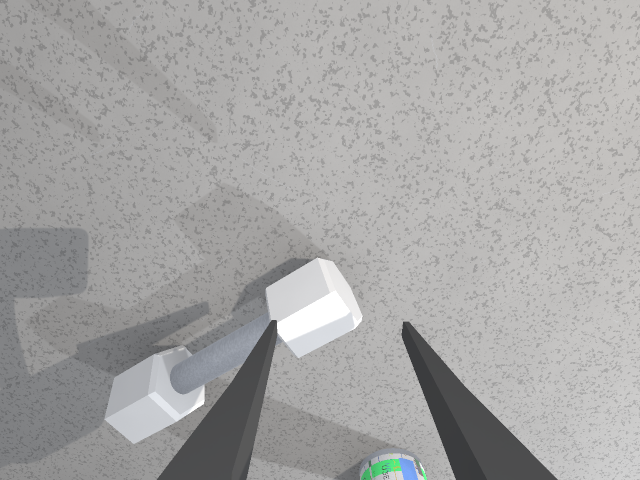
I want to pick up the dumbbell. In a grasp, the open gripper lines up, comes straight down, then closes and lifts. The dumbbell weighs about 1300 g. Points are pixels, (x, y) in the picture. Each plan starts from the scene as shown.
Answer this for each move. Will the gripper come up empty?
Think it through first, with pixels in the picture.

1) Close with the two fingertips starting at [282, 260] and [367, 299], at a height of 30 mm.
Way in: clear.
The fingers overlap it by 21 mm from their tips.
They meet a corner or a slope.
That's too steep for friction to hold.
Answer: Yes.

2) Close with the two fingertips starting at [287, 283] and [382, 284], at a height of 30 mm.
Way in: a finger hits the dumbbell at [286, 296].
Answer: Yes.
